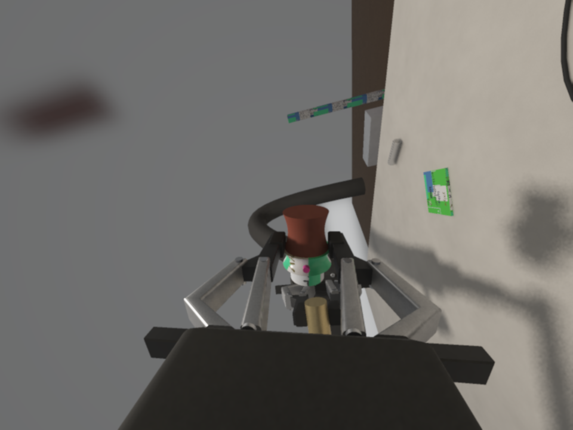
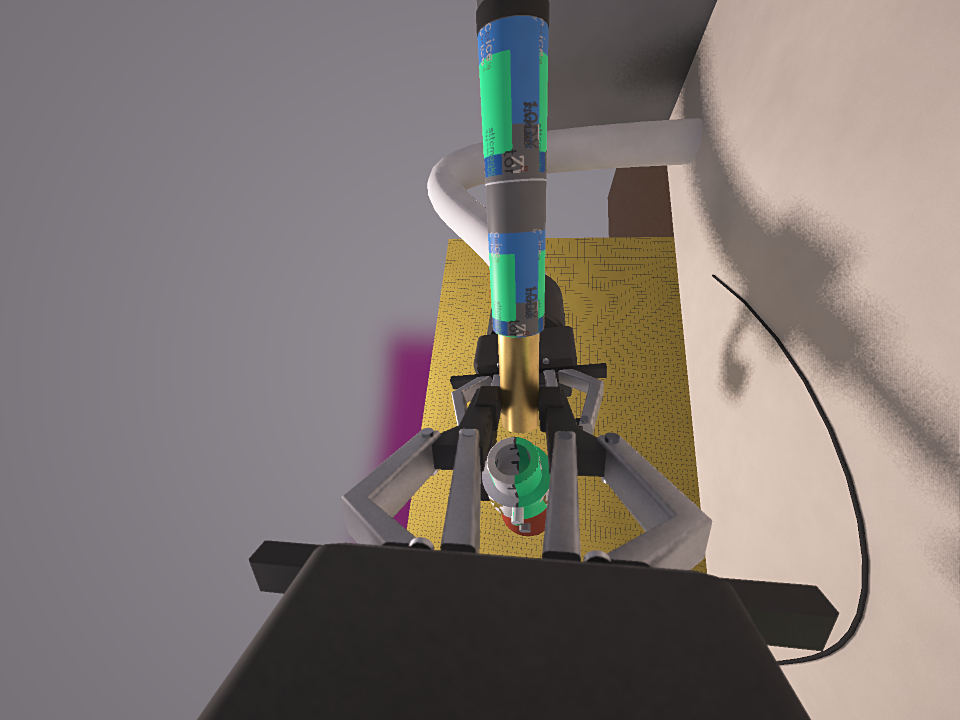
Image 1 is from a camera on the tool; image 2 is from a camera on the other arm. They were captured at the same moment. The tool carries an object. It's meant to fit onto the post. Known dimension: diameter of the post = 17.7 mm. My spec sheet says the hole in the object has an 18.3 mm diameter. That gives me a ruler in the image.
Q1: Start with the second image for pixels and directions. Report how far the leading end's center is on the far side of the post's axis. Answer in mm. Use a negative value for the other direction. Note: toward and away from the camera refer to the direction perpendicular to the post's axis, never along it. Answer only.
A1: -2
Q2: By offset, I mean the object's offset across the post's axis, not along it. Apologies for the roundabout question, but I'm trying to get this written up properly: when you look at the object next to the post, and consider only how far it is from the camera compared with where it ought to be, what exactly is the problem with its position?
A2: It's too close to the camera
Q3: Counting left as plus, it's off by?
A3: 4 mm
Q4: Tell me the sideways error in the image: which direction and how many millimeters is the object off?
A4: Left, 4 mm
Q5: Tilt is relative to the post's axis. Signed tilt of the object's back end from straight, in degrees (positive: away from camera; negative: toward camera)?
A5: +18.4°
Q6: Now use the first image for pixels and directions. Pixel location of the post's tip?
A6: x=315, y=301
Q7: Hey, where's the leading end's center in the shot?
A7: x=307, y=275
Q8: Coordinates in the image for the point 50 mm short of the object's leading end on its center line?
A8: x=305, y=218
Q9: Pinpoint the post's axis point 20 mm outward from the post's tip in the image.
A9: x=312, y=276
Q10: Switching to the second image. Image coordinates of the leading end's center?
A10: x=512, y=459
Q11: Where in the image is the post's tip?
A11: x=520, y=422
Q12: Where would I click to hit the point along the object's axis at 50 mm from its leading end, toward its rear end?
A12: x=526, y=503
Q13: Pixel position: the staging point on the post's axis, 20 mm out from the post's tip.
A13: x=520, y=455
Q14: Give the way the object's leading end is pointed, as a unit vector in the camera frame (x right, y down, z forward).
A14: [-0.23, -0.72, -0.65]
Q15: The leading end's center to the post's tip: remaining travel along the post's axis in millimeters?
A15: 21 mm
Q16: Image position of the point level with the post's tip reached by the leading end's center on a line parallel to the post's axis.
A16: x=511, y=425
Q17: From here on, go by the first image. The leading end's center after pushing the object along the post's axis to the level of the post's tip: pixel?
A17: x=310, y=300
